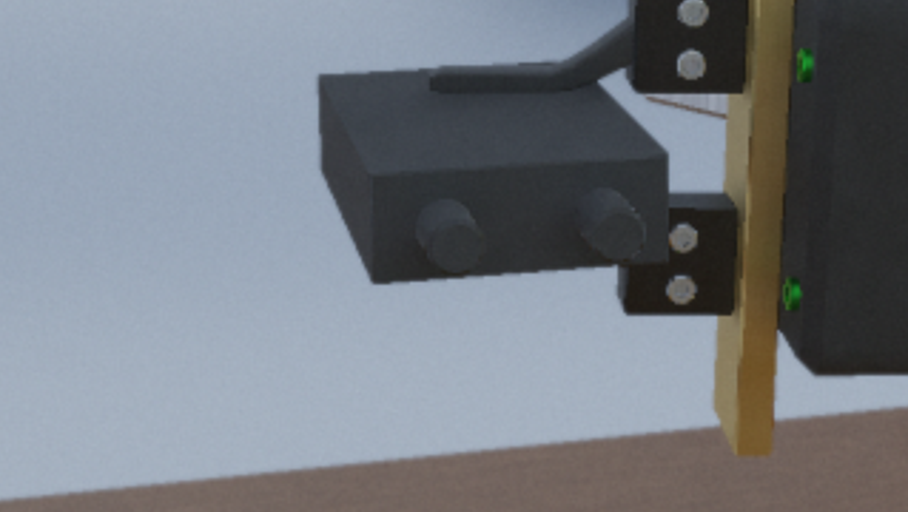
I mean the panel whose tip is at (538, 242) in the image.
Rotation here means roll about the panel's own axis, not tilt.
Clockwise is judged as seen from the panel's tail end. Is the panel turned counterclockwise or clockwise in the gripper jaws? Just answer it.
clockwise
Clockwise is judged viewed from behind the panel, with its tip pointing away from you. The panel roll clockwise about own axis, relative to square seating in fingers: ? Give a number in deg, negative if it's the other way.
3
